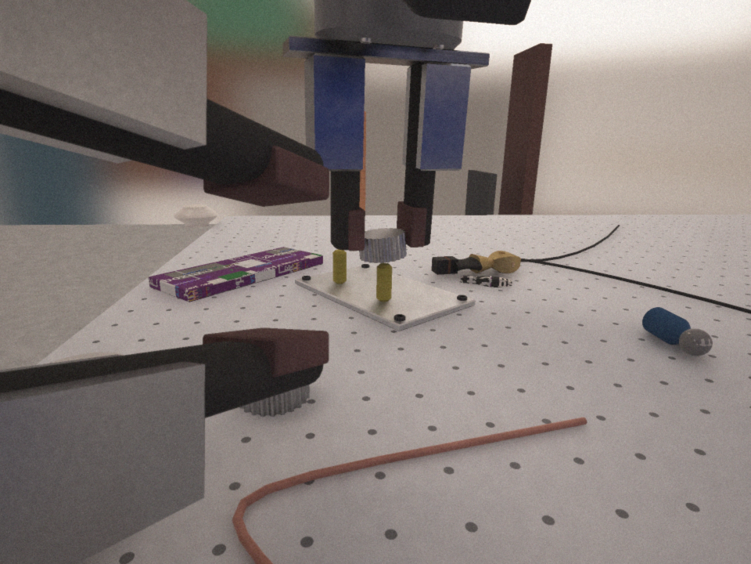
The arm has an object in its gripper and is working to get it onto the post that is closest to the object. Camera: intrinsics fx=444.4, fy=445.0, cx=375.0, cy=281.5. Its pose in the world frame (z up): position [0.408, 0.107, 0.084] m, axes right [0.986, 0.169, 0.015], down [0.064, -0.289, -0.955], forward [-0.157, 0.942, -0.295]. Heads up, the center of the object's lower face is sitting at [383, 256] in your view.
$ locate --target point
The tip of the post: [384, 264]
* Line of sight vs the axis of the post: 75.1°
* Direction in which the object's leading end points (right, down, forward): [0.08, 0.94, 0.32]

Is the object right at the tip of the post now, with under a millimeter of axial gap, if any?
No
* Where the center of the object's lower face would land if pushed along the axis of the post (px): [383, 264]

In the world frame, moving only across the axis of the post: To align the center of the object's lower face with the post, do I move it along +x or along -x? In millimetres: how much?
+x, 0.7 mm

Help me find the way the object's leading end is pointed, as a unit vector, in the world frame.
[0.09, 0.05, -0.99]

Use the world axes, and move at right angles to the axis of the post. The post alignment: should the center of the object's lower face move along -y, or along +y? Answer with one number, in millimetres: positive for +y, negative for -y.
1.3

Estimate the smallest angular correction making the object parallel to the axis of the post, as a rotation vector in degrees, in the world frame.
[-3, 5, 0]

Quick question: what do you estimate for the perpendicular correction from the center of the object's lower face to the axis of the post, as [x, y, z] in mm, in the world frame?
[0.7, 1.3, 0.0]

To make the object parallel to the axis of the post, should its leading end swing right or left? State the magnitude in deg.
Left, 5.7°

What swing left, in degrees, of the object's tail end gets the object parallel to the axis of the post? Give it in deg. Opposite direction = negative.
-5.7
